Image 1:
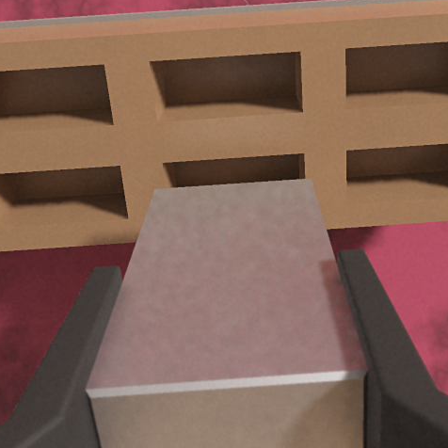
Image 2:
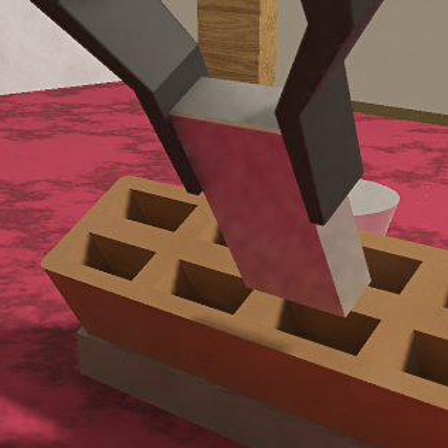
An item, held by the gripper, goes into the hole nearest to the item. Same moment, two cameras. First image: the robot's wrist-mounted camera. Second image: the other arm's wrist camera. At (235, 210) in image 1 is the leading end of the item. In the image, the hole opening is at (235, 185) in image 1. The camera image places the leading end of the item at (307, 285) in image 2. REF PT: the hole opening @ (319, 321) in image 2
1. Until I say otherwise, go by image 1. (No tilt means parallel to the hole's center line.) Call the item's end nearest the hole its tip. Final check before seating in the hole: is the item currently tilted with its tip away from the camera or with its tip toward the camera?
It is tilted with its tip 2° toward the camera.

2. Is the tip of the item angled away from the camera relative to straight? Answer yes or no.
no
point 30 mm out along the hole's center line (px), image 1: (233, 244)
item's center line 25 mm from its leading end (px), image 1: (234, 273)
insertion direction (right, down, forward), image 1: [-0.03, -0.35, 0.94]
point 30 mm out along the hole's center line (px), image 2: (293, 245)
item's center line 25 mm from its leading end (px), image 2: (282, 217)
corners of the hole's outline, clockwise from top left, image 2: (285, 290), (381, 319), (356, 356), (259, 323)
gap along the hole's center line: 1.49 cm
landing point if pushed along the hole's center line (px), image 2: (319, 321)
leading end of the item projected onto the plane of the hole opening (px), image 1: (236, 185)
